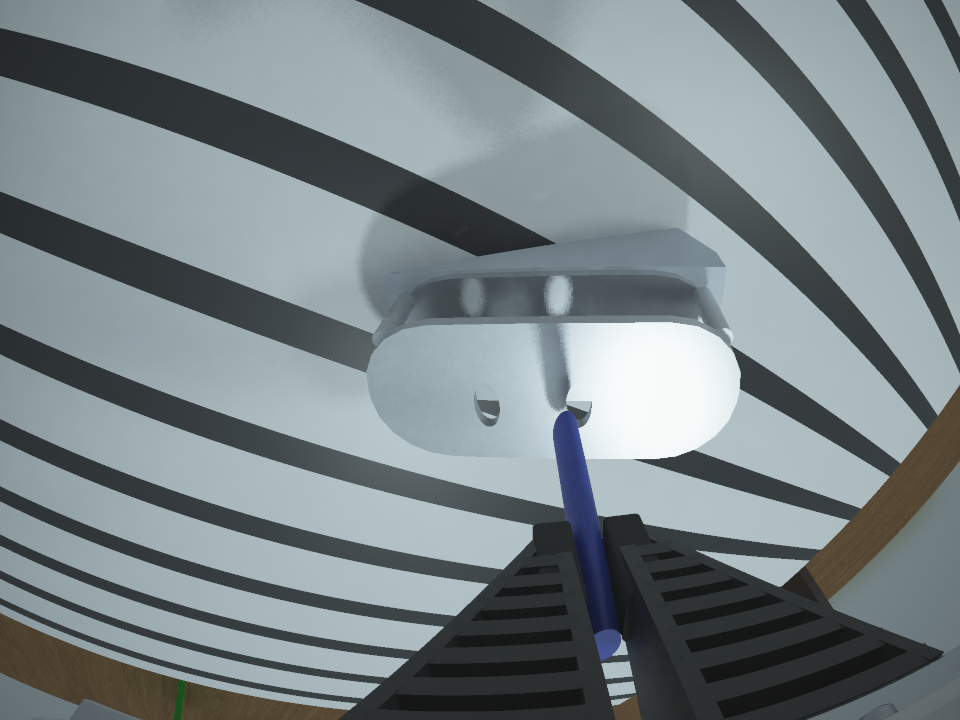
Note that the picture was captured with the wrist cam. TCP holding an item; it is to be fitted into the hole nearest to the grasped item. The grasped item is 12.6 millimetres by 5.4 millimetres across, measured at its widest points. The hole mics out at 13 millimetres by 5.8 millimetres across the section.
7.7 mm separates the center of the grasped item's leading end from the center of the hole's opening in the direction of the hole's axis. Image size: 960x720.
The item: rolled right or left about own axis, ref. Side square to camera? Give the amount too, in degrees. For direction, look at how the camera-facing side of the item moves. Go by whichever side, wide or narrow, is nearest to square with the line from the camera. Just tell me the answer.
9 deg right

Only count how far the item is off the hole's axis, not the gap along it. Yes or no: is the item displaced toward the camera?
No

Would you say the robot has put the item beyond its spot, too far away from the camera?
Yes

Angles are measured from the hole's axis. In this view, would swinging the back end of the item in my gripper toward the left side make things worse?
No

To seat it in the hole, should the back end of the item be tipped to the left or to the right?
left

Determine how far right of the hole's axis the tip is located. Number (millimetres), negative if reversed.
-2.8

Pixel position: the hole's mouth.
[578, 406]

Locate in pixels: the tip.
[565, 433]

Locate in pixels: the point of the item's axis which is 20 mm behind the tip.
[579, 506]

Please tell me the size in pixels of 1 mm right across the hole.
4.5

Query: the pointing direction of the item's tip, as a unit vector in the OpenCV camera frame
[0.01, -0.55, 0.84]

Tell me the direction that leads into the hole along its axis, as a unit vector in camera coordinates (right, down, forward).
[0.16, -0.56, 0.81]

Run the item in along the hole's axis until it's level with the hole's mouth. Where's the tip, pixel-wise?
[566, 410]
